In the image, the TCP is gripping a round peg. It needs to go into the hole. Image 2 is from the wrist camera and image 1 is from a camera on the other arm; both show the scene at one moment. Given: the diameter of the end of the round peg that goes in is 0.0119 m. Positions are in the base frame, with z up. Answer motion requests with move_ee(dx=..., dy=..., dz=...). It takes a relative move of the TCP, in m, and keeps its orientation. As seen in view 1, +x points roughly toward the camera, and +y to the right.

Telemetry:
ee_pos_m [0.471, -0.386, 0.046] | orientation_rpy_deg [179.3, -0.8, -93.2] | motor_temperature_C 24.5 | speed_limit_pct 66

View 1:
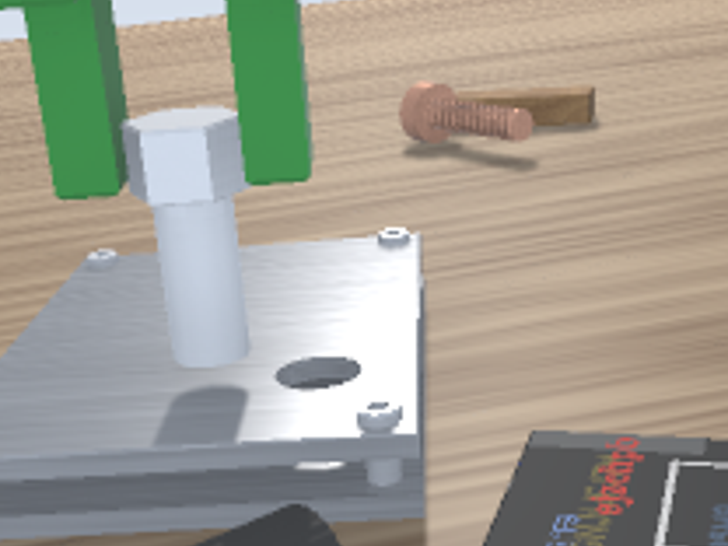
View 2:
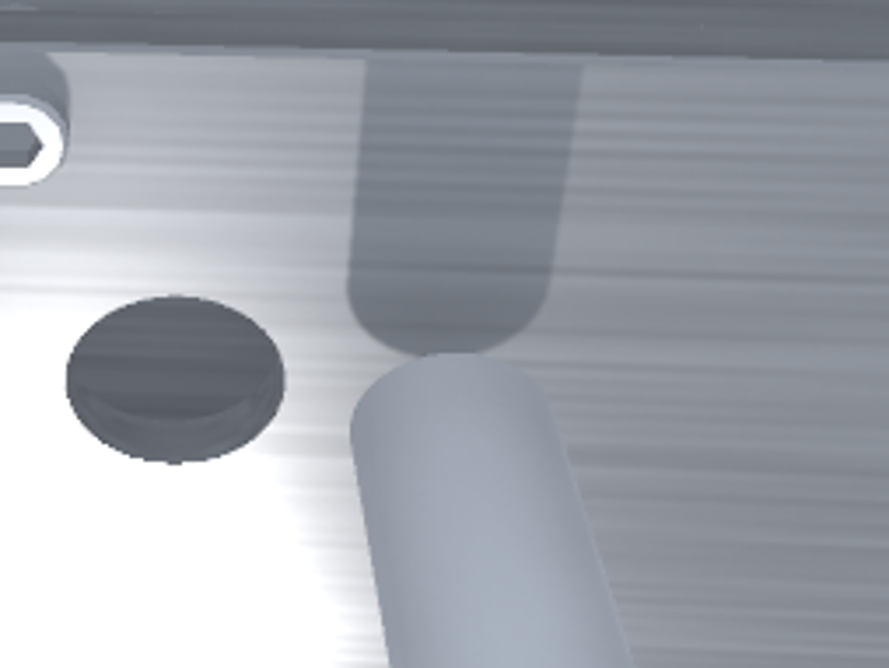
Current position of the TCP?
[0.471, -0.386, 0.046]
